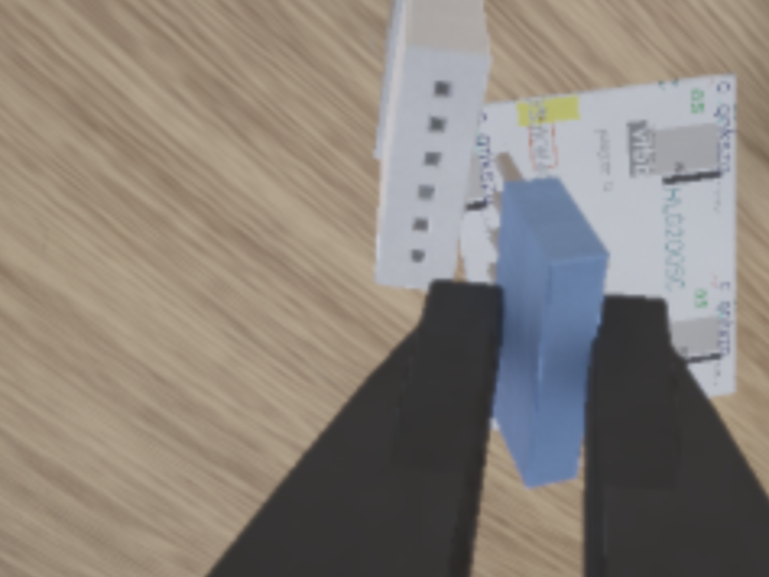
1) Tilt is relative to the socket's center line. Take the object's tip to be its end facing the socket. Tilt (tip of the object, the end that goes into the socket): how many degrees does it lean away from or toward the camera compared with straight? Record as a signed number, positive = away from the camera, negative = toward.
-5°

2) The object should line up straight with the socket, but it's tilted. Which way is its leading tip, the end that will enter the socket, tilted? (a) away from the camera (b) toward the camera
b

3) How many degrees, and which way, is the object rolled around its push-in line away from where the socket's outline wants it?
6° counterclockwise.

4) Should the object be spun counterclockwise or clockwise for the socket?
Clockwise

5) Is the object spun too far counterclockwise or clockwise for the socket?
Counterclockwise

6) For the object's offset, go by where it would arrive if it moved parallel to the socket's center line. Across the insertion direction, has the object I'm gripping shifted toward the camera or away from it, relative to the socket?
It has shifted away from the camera.

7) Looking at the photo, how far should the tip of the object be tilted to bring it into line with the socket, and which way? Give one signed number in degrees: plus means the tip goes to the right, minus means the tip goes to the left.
13°

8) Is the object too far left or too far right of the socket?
right

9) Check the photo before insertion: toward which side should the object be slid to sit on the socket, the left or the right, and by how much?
The left, 8 mm
